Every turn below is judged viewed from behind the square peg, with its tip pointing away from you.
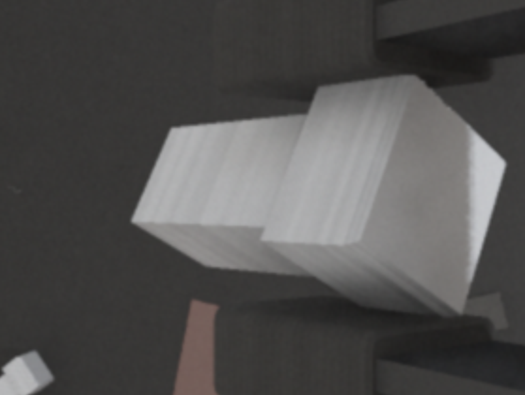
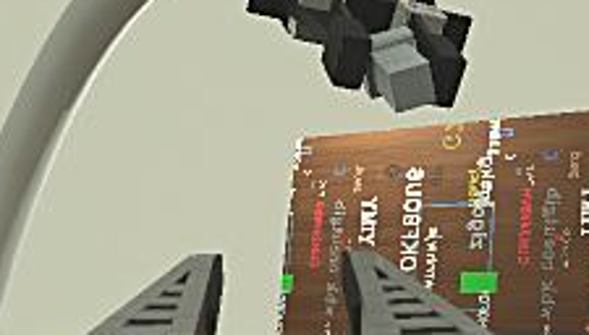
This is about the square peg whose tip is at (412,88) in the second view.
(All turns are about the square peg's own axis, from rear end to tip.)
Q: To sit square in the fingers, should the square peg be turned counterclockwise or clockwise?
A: counterclockwise

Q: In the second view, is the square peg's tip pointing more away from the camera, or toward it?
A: toward
